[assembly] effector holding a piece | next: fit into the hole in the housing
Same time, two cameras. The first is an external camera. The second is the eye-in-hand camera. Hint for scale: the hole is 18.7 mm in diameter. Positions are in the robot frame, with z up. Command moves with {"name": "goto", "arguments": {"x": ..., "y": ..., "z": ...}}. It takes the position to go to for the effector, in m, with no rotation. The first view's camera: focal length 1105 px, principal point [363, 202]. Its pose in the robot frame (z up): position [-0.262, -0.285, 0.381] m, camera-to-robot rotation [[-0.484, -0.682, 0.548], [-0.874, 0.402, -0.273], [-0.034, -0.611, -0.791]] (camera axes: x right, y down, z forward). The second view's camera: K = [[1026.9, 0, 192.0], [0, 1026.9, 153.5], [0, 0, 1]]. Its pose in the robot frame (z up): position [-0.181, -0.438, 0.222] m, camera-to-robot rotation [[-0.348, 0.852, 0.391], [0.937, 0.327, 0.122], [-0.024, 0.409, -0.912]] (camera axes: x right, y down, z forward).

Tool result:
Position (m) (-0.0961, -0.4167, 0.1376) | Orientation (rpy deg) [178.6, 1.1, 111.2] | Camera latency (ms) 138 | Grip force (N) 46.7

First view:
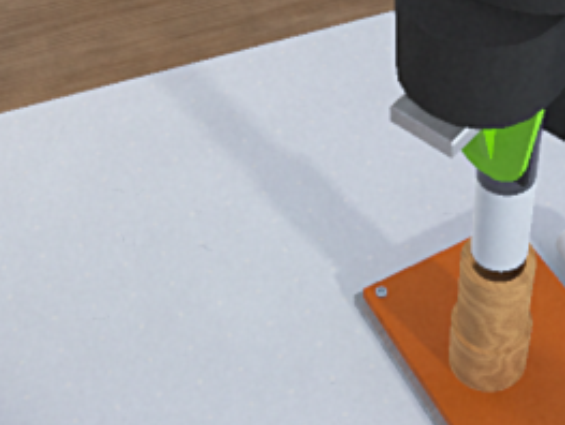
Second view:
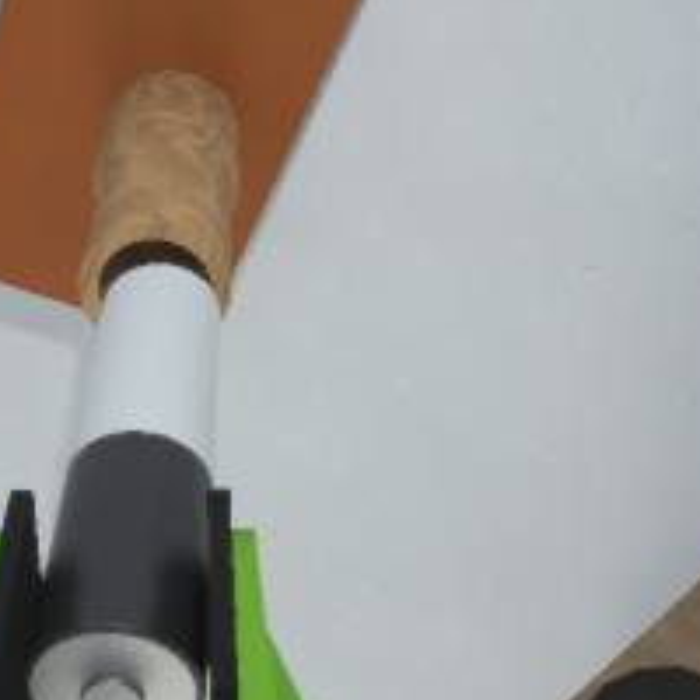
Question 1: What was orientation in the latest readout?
[178.6, 1.1, 111.2]
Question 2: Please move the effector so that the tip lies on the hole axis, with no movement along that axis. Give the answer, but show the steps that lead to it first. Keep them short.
Now at (-0.0961, -0.4167, 0.1376)
Move by (0.0014, -0.0011, 0.0000)
x: -0.0961 + 0.0014 = -0.0947
y: -0.4167 - 0.0011 = -0.4178
z: 0.1376 + 0.0000 = 0.1376
=> {"name": "goto", "arguments": {"x": -0.0947, "y": -0.4178, "z": 0.1376}}
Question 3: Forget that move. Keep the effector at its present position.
{"name": "goto", "arguments": {"x": -0.0961, "y": -0.4167, "z": 0.1376}}
